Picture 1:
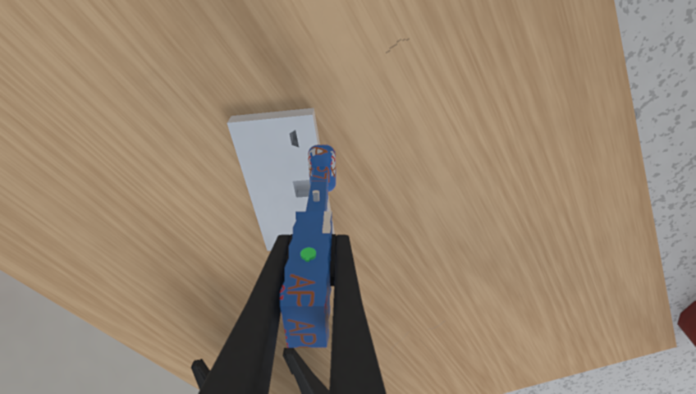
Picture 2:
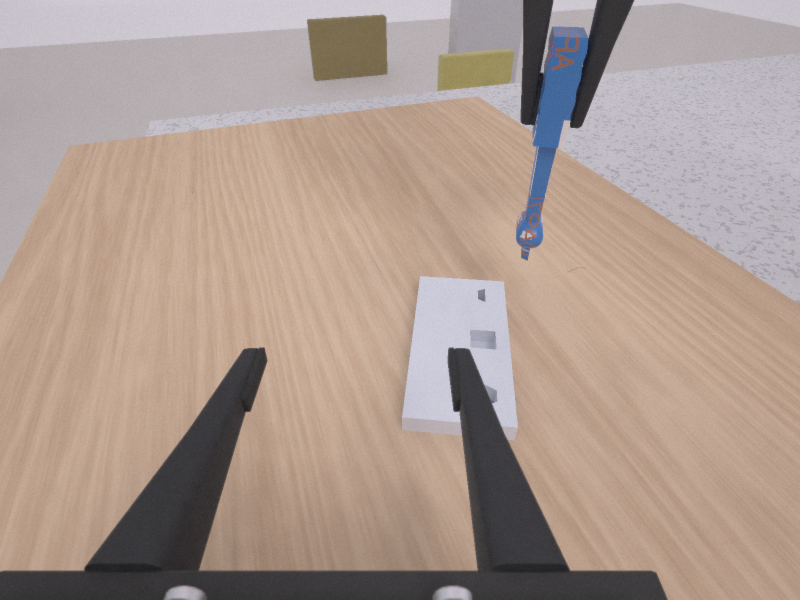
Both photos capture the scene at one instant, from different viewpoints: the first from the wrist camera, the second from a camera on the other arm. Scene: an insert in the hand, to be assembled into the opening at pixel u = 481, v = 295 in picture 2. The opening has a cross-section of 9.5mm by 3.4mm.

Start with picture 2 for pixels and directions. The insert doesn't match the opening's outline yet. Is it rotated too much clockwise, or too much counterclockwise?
It's rotated too much clockwise.

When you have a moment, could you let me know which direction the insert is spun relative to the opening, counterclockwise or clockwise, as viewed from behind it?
Clockwise

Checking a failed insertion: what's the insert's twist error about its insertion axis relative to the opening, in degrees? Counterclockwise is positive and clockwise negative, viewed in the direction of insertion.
-5.9°

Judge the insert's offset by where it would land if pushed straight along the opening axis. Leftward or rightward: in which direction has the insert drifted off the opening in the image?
Rightward

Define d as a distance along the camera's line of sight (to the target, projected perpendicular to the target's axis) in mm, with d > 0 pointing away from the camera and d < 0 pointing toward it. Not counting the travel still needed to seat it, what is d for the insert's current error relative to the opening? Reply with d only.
5.4

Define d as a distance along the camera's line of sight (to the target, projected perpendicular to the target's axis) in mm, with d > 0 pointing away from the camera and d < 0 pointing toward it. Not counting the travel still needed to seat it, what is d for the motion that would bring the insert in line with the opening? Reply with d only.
-5.4
